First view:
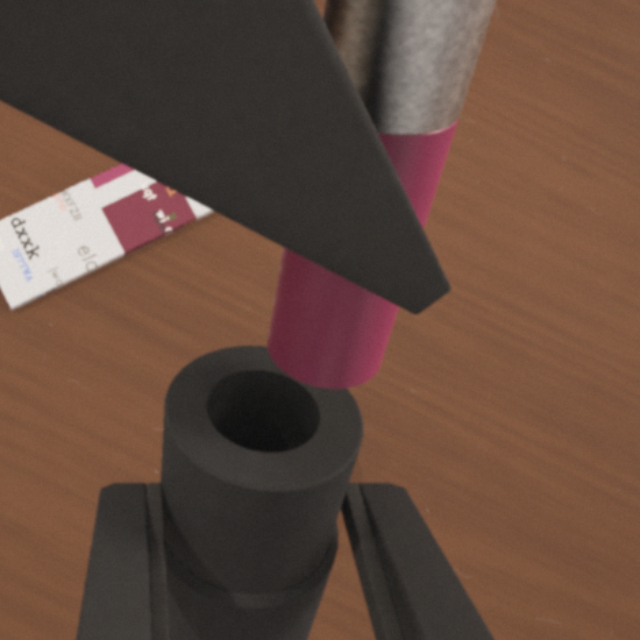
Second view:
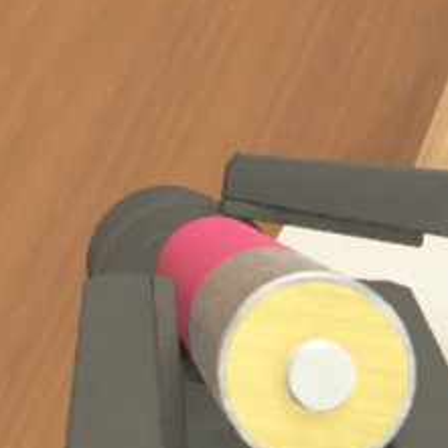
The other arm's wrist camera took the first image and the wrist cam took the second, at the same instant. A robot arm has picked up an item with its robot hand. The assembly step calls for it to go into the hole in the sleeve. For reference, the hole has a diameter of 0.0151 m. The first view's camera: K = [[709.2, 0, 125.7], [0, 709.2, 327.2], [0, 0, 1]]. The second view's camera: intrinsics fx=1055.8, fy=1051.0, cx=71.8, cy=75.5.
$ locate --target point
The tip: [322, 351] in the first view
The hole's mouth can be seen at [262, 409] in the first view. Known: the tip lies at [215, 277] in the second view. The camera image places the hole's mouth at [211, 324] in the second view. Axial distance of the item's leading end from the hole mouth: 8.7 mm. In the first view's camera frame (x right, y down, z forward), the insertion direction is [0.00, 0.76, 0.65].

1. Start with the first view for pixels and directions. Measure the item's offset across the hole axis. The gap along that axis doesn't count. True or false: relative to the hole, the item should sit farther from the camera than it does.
False
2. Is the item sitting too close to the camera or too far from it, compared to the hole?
Too far
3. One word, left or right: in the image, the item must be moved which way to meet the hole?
left
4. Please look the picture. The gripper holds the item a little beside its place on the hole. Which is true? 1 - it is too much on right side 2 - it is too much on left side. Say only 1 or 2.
1
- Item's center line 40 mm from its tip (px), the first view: [400, 29]
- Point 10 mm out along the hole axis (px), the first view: [272, 353]
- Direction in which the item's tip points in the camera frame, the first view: [0.00, 0.76, 0.65]
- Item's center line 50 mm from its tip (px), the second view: [317, 373]
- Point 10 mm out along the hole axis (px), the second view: [223, 340]
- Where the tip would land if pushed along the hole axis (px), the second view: [205, 267]
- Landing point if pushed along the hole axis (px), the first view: [311, 398]
